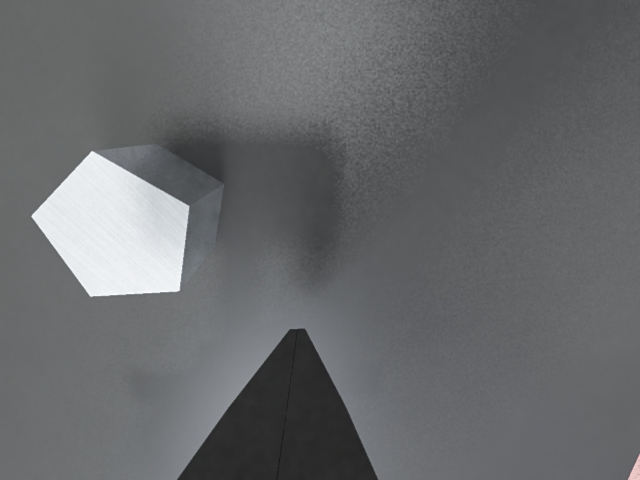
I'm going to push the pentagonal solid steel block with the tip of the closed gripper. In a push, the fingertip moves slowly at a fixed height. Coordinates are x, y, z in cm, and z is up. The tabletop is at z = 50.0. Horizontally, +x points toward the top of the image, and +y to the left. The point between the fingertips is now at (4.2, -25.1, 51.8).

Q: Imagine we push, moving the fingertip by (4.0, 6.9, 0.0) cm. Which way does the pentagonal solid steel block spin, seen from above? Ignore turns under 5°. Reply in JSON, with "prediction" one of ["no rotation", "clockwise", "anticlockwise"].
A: {"prediction": "clockwise"}
